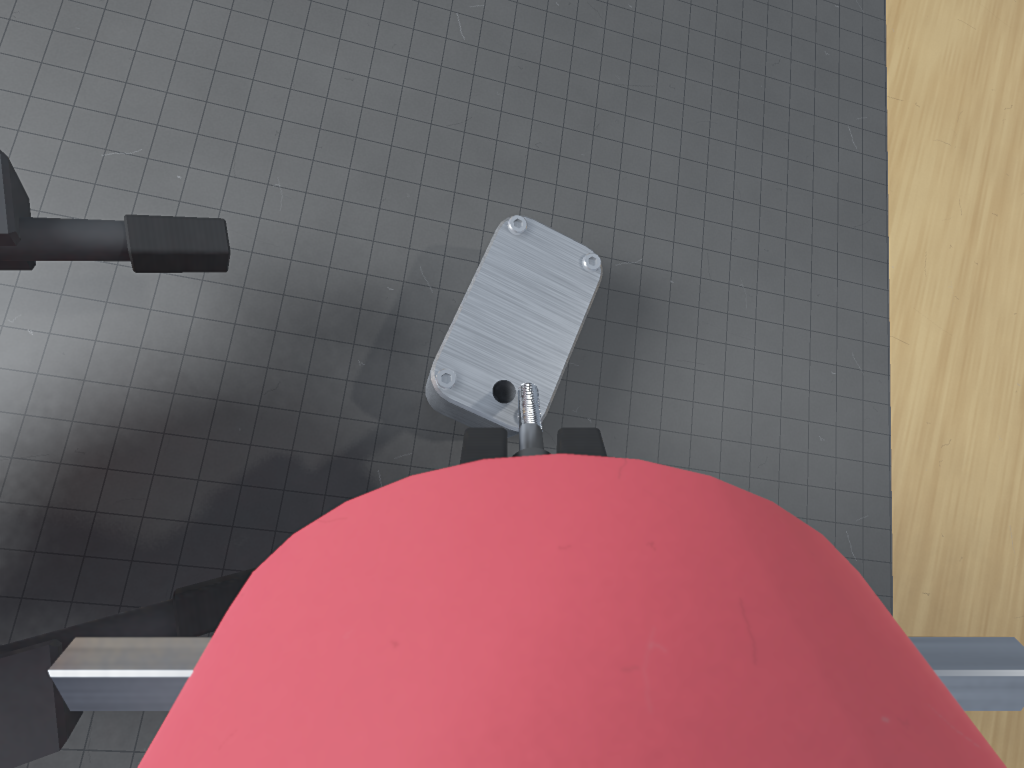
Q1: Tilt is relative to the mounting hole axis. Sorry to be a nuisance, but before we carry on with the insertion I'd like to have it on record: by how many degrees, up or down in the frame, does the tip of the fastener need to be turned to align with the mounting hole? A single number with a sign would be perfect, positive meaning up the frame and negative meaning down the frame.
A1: -36°
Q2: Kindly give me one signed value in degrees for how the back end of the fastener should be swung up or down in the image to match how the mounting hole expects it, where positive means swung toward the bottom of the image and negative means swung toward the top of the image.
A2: -36°
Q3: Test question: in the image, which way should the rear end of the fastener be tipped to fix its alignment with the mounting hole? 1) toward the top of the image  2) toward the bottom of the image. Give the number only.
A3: 1
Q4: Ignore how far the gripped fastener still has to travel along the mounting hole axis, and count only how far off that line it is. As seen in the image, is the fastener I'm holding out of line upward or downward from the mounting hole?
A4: downward
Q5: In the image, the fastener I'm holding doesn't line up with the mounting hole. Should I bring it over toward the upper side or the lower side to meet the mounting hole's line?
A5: upper
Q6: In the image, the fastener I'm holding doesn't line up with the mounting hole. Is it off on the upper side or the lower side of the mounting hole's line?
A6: lower
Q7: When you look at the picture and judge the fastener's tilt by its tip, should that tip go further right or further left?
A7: The tip should go further left.
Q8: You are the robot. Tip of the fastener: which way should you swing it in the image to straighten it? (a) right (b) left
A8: b
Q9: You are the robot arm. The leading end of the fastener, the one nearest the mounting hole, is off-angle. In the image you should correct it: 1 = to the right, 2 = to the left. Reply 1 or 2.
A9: 2
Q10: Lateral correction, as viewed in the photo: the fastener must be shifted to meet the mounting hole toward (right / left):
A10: Left
